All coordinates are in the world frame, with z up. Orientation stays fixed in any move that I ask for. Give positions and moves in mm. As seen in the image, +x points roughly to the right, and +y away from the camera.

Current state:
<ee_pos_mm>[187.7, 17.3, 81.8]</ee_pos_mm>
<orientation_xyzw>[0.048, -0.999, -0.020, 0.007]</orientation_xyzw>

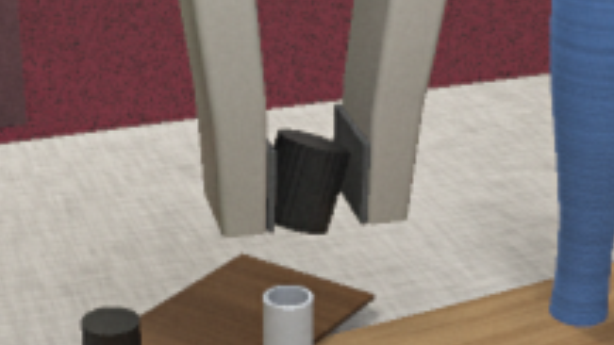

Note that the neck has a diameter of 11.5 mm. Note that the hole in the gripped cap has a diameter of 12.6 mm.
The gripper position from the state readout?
[187.7, 17.3, 81.8]
